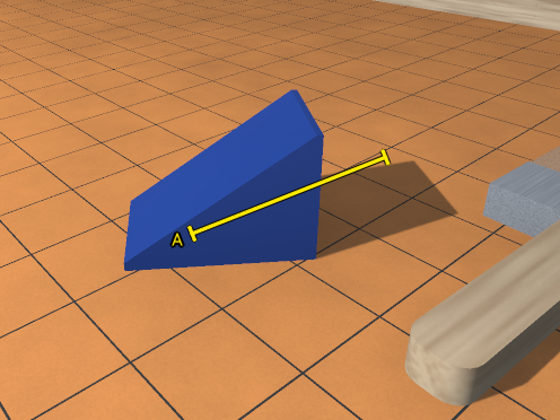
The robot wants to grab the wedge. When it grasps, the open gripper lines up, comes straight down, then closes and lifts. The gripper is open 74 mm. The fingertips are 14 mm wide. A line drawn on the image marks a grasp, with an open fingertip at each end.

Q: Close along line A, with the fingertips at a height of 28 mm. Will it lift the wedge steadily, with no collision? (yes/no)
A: no
